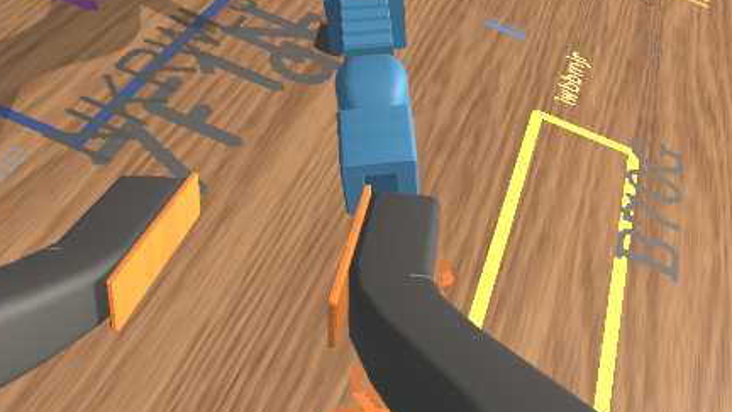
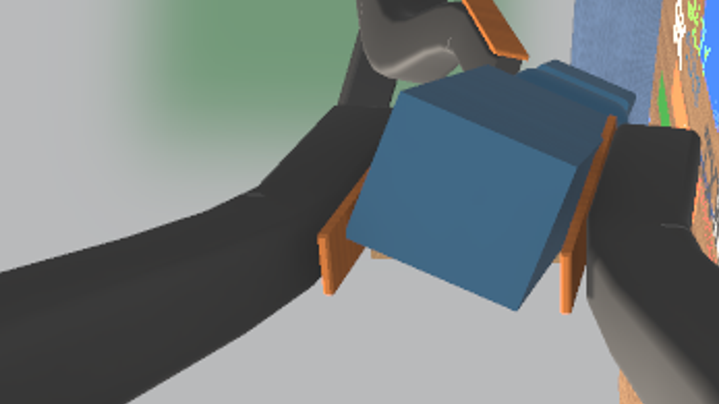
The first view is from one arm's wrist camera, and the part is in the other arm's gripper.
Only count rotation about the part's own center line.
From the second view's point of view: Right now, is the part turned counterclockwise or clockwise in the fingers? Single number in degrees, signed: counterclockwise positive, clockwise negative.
-19.5

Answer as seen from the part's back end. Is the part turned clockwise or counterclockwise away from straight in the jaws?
Clockwise

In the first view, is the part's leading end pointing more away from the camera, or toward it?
Toward
